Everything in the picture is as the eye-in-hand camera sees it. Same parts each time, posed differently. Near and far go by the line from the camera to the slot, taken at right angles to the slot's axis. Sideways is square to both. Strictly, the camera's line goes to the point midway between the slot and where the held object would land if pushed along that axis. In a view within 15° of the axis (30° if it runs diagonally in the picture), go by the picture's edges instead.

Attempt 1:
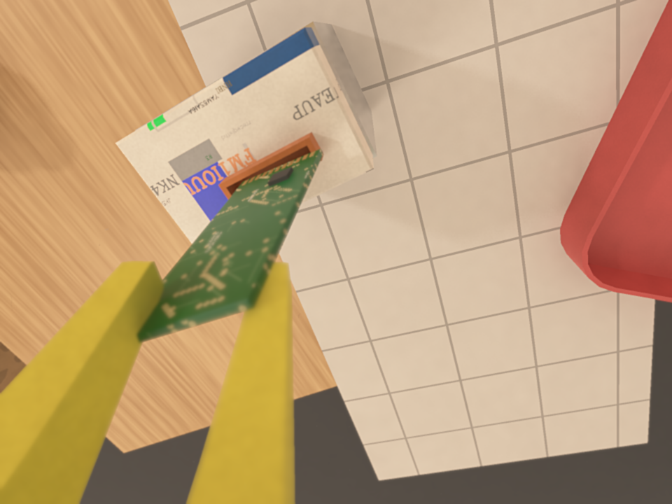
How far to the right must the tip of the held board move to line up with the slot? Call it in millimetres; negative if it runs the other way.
-2.2
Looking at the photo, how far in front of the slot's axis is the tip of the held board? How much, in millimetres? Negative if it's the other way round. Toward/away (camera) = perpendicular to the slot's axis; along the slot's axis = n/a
3.6
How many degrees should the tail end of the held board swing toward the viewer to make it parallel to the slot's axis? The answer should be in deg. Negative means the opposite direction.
5
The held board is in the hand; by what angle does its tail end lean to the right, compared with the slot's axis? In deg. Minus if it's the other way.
-1
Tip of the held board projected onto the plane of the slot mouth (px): (282, 166)
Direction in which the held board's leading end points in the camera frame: [0.12, -0.53, 0.84]

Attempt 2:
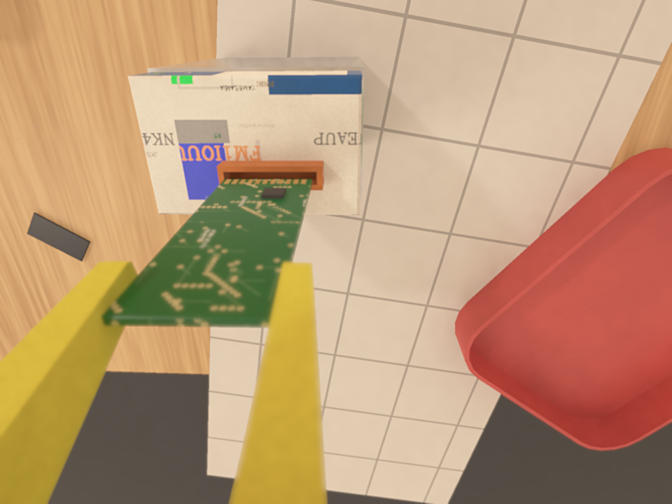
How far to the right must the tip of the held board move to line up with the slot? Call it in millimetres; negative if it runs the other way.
0.0
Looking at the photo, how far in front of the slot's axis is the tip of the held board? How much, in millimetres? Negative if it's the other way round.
0.0
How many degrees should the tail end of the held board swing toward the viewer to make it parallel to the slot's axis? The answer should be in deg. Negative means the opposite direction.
0
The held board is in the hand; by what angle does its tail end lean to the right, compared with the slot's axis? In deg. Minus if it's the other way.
0
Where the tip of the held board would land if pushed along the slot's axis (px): (270, 178)
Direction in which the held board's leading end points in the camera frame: [0.03, -0.46, 0.89]
